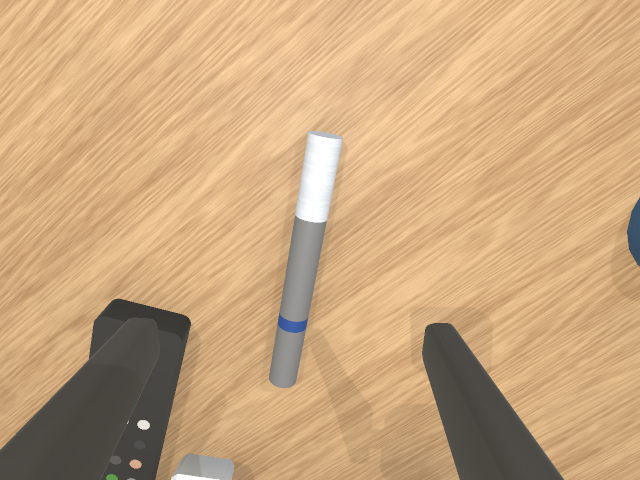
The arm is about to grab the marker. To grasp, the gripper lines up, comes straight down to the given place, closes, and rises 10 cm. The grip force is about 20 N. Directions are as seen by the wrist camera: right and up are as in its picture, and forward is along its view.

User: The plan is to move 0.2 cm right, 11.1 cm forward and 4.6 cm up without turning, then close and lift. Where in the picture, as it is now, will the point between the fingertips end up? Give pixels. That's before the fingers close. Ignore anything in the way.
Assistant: [311, 190]

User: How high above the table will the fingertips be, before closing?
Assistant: 0.7 cm

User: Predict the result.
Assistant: It's held firmly, and lifts cleanly.
